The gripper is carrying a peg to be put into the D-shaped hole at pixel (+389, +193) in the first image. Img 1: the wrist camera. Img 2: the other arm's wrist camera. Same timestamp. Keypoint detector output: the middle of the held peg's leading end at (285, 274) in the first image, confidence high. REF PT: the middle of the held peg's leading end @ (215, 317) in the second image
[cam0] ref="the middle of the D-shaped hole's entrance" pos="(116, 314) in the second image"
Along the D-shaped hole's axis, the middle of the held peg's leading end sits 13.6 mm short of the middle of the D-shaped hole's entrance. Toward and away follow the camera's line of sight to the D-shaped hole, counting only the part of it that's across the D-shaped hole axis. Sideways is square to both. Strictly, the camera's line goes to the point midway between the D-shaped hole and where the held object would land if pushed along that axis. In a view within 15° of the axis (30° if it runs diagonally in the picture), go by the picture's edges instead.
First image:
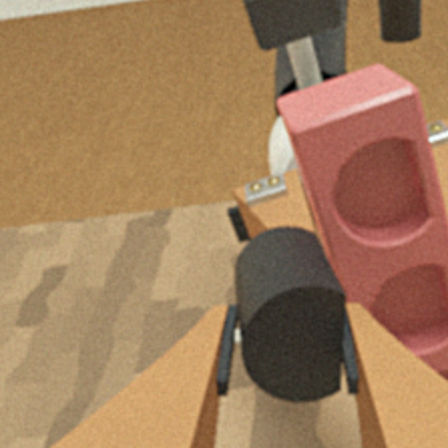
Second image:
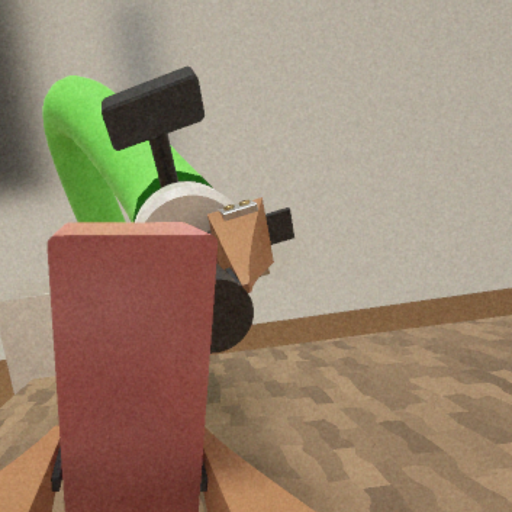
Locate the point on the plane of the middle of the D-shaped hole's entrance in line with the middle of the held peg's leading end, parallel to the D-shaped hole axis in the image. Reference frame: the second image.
(225, 330)
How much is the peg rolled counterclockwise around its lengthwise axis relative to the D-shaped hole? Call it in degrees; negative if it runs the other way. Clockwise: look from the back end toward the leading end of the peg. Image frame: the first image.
-20
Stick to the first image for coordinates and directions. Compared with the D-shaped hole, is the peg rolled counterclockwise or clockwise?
clockwise
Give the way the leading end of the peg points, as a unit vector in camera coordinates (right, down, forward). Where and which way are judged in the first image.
[-0.13, -0.30, 0.95]
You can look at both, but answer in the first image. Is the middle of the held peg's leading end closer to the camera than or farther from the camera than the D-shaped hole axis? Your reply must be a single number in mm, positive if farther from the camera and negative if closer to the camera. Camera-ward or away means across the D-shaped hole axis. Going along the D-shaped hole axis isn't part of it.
1.7
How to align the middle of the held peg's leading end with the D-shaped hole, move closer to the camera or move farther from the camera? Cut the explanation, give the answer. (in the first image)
closer
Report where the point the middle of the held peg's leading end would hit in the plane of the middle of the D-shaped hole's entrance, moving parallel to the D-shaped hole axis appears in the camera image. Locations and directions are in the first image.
(279, 250)
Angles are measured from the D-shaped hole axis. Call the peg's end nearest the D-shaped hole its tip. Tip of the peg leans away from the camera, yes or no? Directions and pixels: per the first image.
Yes
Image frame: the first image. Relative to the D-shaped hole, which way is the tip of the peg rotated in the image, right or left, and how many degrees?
Left, 2 degrees
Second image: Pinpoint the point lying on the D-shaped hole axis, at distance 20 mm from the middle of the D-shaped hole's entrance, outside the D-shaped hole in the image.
(115, 298)
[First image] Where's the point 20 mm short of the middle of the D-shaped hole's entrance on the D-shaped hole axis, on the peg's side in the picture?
(411, 223)
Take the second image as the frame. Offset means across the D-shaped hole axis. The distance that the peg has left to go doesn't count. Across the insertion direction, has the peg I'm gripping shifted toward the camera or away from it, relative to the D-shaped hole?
It has shifted away from the camera.
